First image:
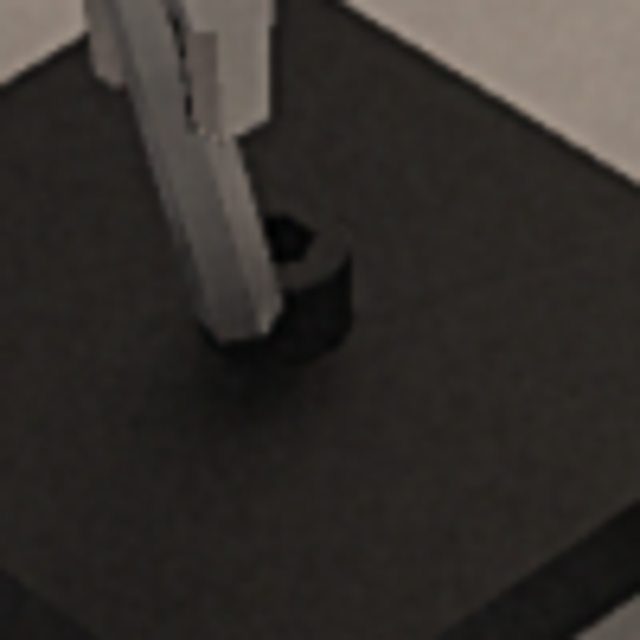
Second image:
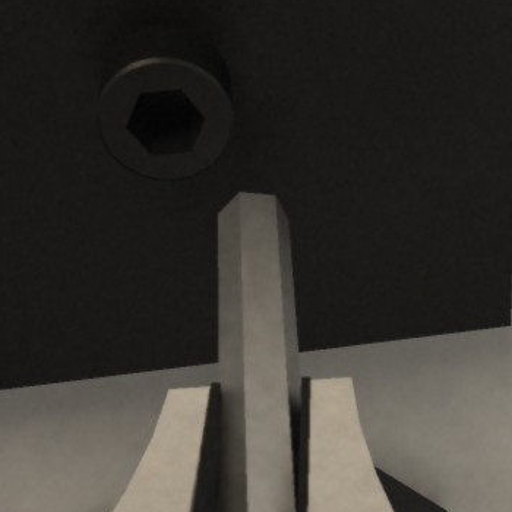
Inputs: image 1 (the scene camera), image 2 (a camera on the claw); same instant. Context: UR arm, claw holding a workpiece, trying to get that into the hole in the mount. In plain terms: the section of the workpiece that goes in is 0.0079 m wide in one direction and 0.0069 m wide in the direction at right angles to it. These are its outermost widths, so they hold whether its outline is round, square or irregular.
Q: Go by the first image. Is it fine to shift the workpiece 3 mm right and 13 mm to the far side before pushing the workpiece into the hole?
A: No. Swing the workpiece's back end 9.3 deg right and 4.5 deg to the far side, pivoting on its leading end. Twist it 12.8 deg counterclockwise, as seen from its back end. Then make that move, and slide it straight in.
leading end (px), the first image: (241, 315)
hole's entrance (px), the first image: (271, 240)
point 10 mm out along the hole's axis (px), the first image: (267, 157)
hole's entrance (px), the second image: (166, 123)
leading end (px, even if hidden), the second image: (253, 214)
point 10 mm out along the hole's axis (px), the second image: (164, 166)
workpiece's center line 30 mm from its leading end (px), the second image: (261, 424)
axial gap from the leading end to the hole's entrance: 2 mm
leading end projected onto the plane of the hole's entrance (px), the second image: (252, 203)
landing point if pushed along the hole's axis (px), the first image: (243, 335)
